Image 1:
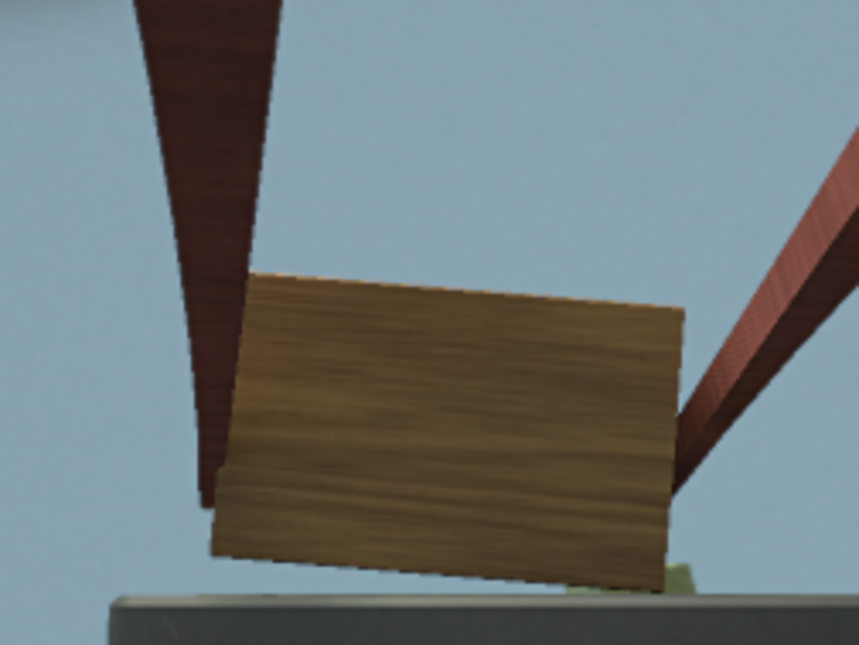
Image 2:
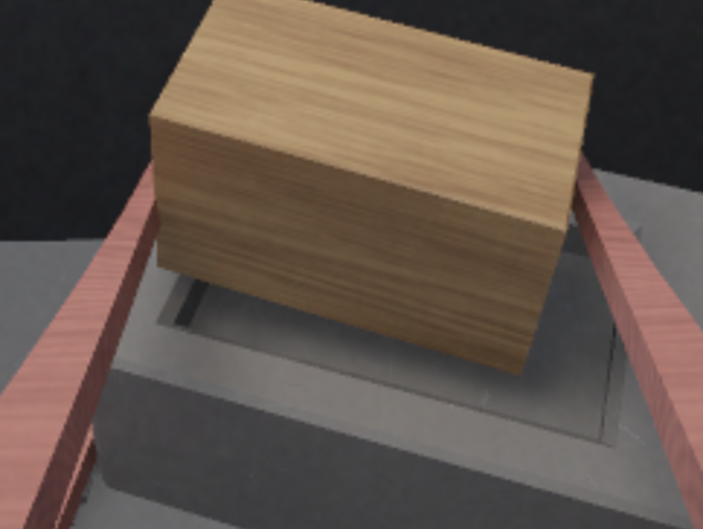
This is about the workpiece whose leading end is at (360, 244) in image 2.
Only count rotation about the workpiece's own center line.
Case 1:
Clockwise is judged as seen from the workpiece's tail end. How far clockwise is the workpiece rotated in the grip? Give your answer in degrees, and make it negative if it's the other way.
+16.5

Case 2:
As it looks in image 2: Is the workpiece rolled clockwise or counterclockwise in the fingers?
Clockwise
